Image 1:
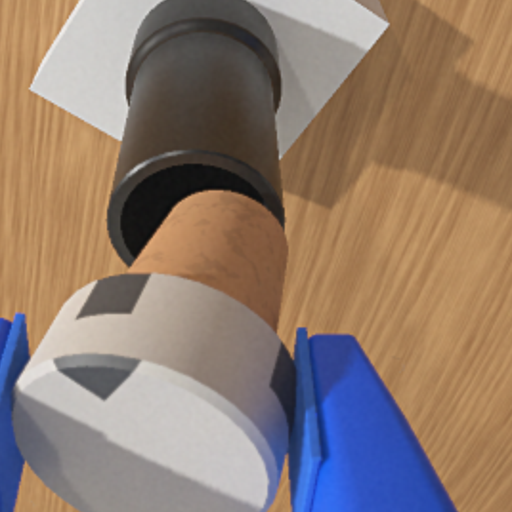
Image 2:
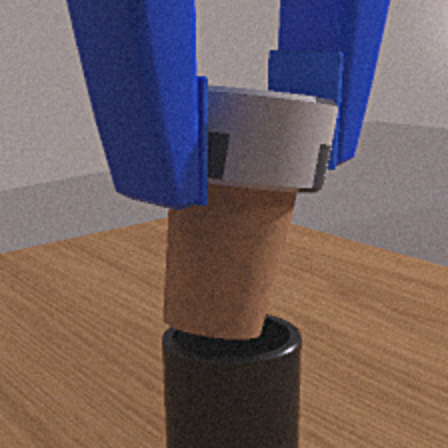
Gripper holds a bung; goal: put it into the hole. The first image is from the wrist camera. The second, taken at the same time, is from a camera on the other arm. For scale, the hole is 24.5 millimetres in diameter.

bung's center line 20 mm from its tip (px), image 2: [226, 230]
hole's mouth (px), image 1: [195, 227]
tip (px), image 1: [225, 244]
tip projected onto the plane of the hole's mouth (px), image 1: [225, 232]
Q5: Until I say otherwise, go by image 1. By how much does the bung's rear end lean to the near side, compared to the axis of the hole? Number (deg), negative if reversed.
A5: 1
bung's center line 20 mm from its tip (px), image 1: [193, 324]
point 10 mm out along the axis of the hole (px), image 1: [193, 265]
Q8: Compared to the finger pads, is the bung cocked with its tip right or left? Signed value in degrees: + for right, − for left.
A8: 13
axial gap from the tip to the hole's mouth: 0.32 cm
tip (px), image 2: [211, 326]
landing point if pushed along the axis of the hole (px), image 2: [211, 340]
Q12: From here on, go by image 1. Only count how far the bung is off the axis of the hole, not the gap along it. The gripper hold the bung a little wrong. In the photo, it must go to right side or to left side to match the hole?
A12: Left side
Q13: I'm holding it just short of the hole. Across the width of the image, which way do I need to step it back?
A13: To the left.
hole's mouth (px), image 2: [230, 334]
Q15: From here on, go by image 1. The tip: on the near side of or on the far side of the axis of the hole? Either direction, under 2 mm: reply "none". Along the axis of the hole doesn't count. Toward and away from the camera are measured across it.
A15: none
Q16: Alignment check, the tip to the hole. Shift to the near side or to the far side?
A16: near side
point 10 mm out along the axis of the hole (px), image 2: [230, 289]
